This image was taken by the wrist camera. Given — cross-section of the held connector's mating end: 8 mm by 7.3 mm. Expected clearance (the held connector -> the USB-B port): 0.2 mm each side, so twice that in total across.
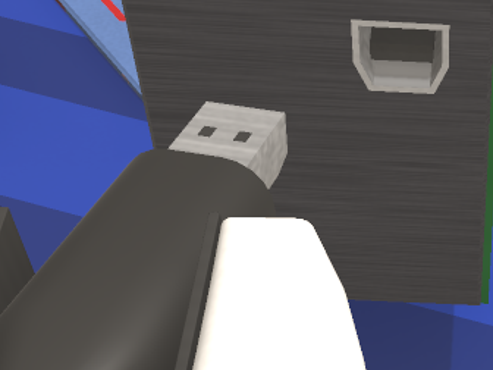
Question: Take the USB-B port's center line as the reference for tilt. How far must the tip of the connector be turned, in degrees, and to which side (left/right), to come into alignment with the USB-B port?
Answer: 14 degrees, left

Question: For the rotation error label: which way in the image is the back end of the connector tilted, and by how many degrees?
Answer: Left, 14°

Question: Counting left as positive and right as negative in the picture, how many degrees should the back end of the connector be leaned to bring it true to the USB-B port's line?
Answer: -14°

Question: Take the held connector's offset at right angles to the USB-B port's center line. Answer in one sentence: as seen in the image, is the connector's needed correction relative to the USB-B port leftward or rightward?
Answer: Its needed correction is rightward.

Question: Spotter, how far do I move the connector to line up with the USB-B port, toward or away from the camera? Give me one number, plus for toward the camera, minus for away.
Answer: +6.2 mm

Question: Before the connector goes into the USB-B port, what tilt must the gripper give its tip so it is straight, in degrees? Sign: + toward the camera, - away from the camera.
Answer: +11°

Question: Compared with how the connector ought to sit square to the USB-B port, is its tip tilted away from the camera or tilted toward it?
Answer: Away from the camera
